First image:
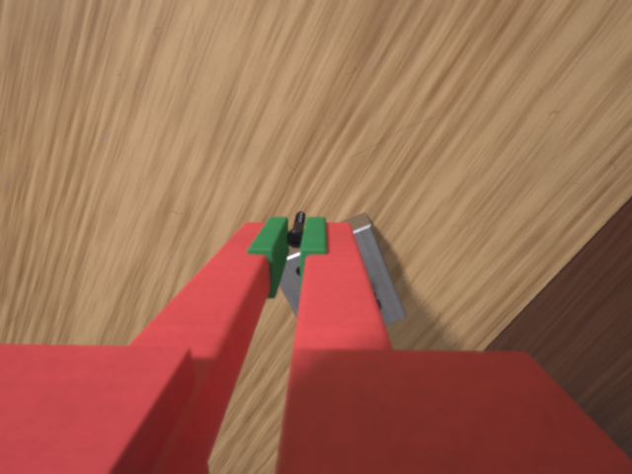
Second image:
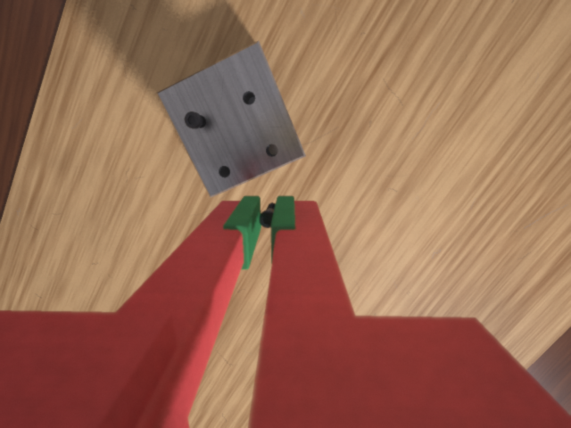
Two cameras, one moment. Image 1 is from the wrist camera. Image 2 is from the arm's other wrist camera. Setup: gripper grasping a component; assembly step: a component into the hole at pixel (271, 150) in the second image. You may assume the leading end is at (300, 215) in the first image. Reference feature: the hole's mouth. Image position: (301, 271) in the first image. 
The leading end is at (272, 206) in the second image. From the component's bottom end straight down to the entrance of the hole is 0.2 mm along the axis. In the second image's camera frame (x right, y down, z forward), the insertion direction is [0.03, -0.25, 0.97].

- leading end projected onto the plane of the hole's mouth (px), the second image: (272, 206)
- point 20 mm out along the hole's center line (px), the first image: (298, 297)
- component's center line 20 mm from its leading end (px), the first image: (296, 236)
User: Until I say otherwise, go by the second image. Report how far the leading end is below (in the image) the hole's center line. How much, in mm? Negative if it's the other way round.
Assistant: +24
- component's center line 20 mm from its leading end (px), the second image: (268, 217)
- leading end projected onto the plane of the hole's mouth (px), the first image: (300, 215)
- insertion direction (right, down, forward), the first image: [0.03, -0.33, 0.94]
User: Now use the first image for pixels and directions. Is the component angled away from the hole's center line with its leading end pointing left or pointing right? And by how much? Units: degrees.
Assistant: left, 1 degree
